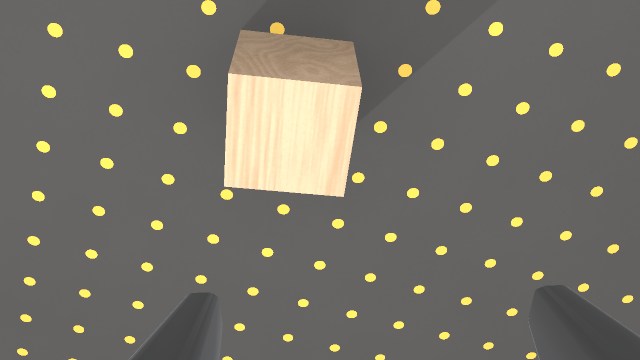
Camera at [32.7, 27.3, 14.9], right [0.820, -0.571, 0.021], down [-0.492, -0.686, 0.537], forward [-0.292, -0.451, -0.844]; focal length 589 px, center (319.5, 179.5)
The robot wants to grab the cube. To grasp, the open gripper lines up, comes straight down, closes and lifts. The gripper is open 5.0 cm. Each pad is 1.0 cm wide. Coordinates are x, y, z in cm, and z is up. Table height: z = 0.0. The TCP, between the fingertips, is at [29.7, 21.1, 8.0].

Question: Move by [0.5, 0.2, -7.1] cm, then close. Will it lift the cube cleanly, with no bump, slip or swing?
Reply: No.

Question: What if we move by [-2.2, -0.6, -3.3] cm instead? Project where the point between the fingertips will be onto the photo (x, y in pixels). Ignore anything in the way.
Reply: [292, 258]

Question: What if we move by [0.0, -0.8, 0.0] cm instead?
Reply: [402, 334]

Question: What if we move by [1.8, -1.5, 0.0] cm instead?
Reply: [519, 315]
